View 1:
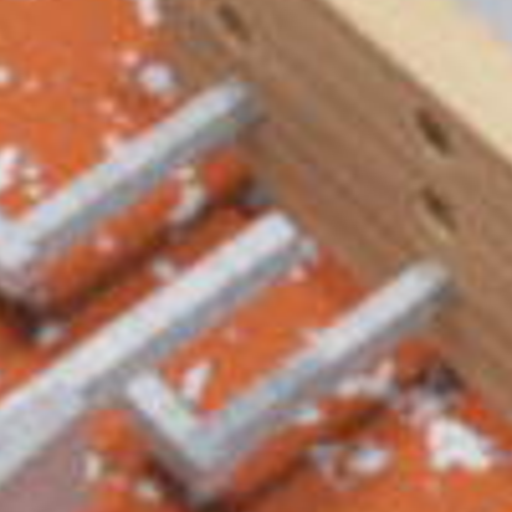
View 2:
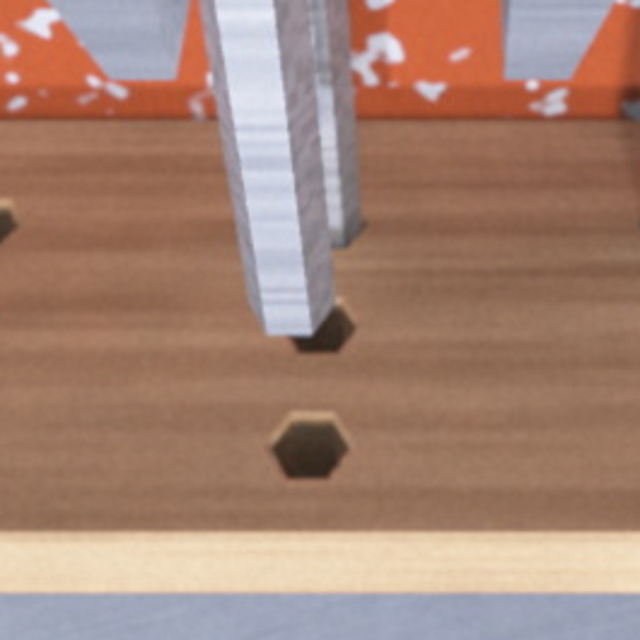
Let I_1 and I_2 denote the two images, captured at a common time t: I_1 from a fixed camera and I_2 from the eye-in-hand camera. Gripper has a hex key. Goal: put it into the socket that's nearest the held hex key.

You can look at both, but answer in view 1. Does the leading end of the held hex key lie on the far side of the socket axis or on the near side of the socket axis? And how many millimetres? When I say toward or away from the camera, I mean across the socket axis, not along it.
0 mm
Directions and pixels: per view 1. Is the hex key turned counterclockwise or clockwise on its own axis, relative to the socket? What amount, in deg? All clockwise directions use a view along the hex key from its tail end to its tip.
0.0°
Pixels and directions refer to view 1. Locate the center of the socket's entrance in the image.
[431, 138]
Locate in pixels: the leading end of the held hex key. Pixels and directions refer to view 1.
[290, 237]
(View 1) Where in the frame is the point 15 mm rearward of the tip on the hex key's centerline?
[185, 311]
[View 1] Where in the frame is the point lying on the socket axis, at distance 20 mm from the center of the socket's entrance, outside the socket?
[297, 233]
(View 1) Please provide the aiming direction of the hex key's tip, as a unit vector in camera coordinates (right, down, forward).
[0.76, -0.57, 0.31]
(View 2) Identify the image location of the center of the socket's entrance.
[309, 445]
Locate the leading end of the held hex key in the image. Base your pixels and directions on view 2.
[293, 307]
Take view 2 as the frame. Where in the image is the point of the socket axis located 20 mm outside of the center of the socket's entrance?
[292, 314]
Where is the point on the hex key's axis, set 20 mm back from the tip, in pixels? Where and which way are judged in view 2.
[270, 134]
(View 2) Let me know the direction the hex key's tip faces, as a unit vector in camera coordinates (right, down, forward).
[0.00, 0.74, 0.67]
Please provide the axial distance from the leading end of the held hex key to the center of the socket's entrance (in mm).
21
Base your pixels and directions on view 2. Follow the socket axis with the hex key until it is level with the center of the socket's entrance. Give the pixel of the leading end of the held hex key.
[310, 445]
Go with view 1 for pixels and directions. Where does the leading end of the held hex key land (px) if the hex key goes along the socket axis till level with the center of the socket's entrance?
[431, 138]
